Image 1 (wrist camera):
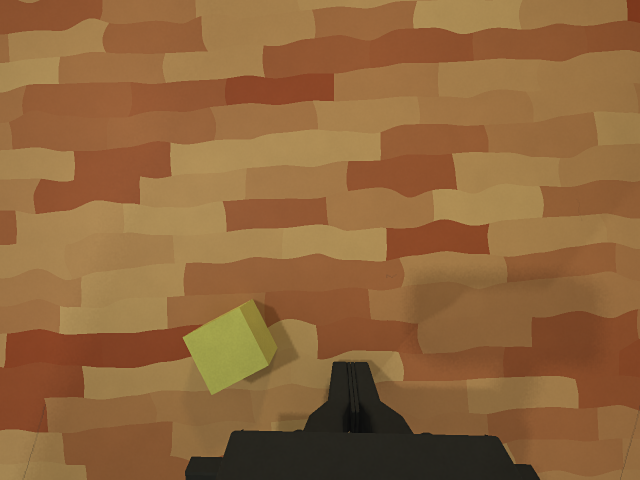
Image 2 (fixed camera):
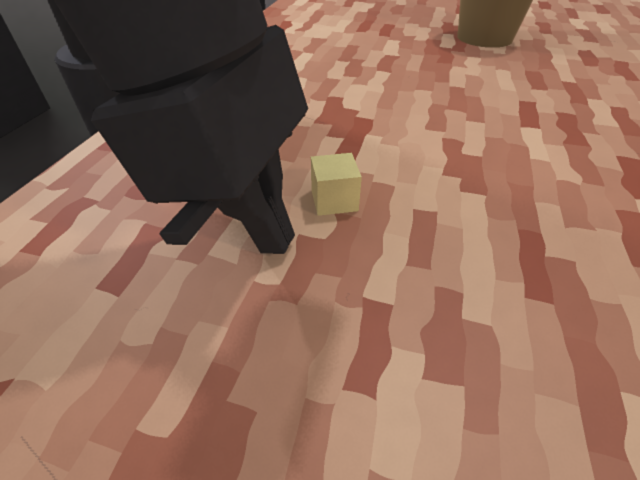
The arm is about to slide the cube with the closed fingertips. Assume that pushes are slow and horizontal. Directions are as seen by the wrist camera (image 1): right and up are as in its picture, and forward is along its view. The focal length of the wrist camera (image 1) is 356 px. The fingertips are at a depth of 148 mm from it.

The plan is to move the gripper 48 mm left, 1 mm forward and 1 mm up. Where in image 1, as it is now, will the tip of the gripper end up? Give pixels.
(235, 373)

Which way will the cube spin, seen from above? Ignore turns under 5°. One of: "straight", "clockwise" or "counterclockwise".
clockwise

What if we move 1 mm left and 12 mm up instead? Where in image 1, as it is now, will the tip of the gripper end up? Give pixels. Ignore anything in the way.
(346, 348)
